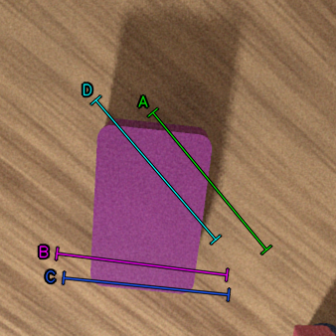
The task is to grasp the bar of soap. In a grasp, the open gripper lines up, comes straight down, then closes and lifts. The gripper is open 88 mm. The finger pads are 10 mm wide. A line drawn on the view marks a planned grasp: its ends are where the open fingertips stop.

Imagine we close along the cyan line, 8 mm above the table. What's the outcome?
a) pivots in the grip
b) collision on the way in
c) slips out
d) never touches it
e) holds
e
